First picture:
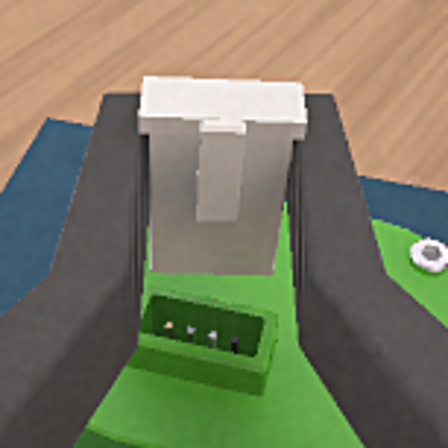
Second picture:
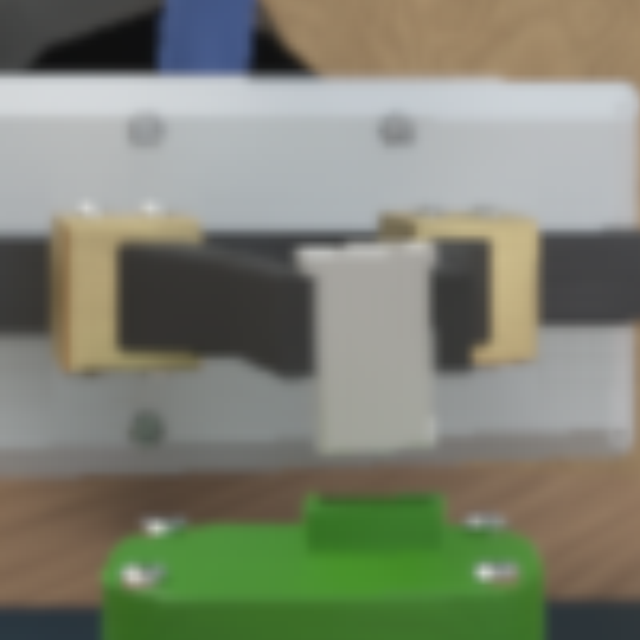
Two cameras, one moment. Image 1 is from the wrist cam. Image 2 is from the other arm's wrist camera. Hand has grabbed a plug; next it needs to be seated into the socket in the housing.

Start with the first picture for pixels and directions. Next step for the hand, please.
Twist the plug 14 degrees clockwise, as seen from its top. Move the plug 1.0 mm left and 3.9 mm toward the camera. Then push it straight in.
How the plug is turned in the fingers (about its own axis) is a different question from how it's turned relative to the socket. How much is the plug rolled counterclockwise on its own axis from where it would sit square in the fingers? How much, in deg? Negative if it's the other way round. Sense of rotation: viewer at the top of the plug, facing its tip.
0
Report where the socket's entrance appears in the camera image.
[201, 324]
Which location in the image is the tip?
[212, 257]
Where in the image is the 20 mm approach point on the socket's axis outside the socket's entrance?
[202, 201]
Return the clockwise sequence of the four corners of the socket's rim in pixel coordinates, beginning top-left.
[151, 293], [265, 317], [256, 358], [136, 331]
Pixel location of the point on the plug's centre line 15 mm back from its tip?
[219, 156]
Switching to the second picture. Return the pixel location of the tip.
[373, 447]
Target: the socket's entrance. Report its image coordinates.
[374, 500]
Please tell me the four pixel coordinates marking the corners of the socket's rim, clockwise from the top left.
[317, 496], [432, 495], [433, 504], [316, 505]
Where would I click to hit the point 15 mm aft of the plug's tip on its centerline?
[368, 313]
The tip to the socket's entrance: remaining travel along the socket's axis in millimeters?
6.8 mm
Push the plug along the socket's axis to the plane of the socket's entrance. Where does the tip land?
[374, 507]
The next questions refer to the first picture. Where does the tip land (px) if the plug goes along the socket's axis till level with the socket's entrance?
[211, 295]
